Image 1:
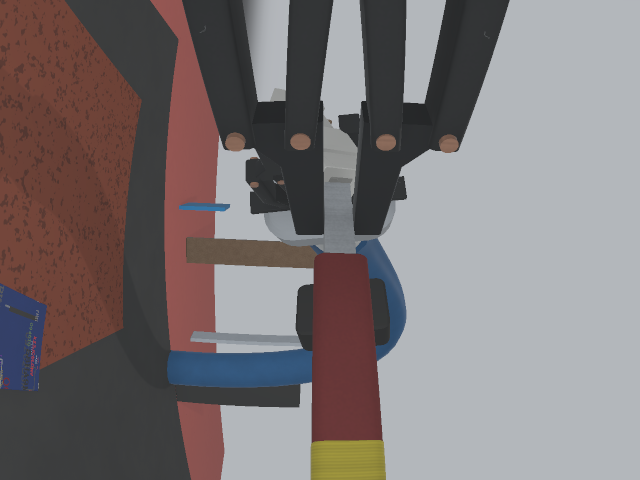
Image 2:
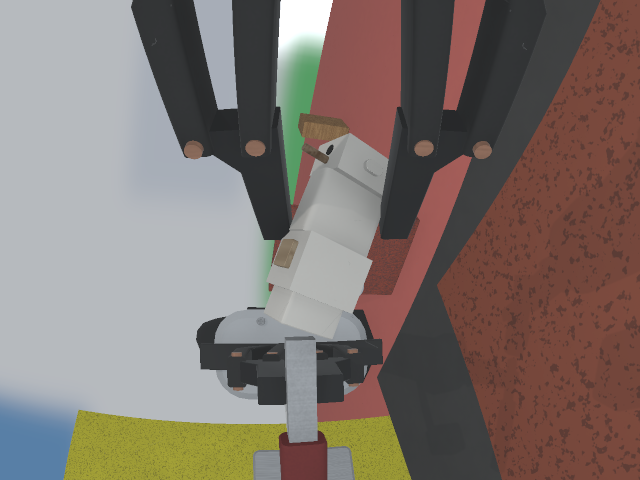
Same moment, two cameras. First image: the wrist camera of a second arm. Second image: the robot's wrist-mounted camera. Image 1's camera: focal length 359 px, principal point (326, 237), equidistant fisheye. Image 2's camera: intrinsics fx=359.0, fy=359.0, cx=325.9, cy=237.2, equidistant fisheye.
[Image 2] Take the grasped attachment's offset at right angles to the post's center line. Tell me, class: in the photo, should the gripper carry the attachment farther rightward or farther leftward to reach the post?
It should carry it farther rightward.
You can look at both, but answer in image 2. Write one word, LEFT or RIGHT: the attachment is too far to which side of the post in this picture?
LEFT
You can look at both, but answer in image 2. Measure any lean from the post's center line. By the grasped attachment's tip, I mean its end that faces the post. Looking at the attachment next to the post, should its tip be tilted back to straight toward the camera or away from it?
Its tip should be tilted back away from the camera.
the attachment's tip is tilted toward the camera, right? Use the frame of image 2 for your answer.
yes
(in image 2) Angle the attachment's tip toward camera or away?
away
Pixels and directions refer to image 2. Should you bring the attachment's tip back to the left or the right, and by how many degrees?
The right, 21.4°
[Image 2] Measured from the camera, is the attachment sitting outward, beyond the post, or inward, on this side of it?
Inward
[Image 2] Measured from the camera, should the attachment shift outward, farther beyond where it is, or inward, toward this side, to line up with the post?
Outward
